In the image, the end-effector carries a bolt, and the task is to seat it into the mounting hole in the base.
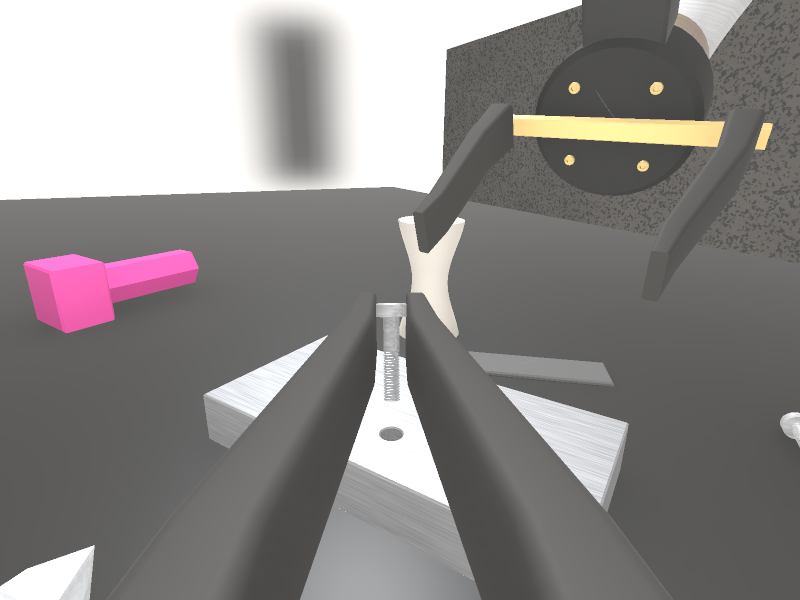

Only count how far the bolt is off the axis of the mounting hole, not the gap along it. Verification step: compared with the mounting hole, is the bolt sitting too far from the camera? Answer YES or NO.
NO

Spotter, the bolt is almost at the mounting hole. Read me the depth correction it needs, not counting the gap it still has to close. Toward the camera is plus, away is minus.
-2.3 mm

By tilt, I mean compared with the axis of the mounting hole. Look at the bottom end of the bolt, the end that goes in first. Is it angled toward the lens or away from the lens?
toward

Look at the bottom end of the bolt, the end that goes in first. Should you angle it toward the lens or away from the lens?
away

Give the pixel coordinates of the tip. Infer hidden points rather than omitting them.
[391, 400]

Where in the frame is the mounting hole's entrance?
[391, 433]

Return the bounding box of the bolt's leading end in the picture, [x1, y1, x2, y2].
[383, 398, 400, 401]

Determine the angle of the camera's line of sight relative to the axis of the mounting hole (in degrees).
55 degrees

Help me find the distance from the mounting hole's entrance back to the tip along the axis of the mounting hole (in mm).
10.9 mm

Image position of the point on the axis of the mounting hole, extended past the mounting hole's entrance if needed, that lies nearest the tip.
[391, 395]

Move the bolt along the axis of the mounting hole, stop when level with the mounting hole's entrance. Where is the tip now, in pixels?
[391, 439]
